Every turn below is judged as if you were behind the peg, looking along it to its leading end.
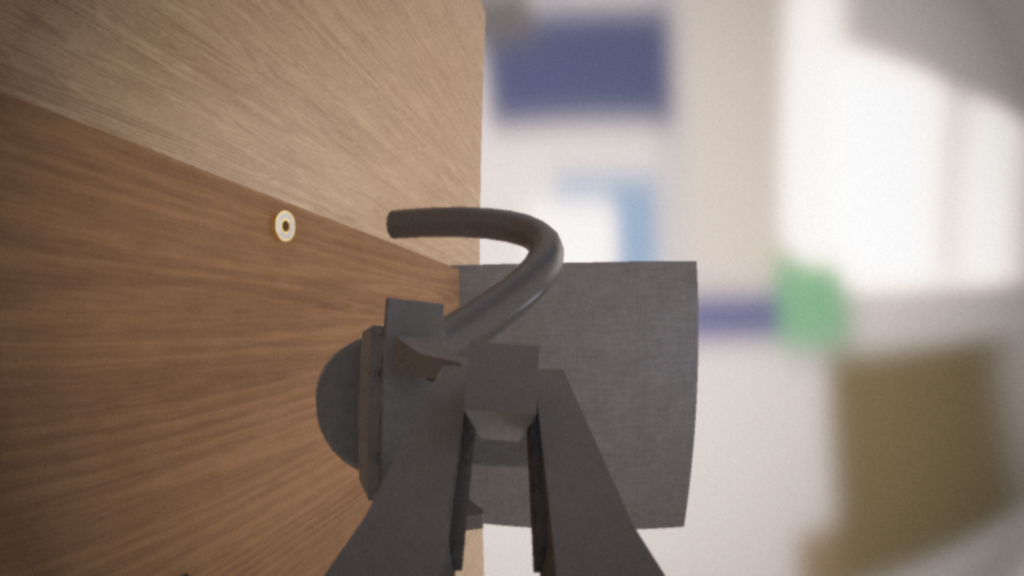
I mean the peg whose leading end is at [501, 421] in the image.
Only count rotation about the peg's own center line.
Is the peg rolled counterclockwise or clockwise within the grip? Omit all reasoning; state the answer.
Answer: Clockwise
